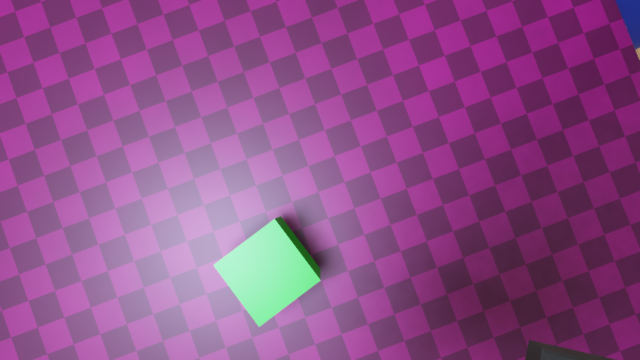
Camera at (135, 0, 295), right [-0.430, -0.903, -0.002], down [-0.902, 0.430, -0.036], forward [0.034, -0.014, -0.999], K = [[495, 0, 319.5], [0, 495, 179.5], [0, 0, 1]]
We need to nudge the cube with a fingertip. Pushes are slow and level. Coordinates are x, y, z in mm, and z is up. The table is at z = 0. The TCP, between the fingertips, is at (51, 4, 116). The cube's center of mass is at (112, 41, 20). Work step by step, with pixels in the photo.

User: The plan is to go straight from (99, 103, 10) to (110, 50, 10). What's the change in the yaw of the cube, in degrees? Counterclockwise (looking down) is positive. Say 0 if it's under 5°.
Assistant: Center of mass: (270, 267)
Path: (183, 332) to (260, 273)
The line of the push goes through the center of mass.
That leaves almost no lever to turn it.
Answer: 0
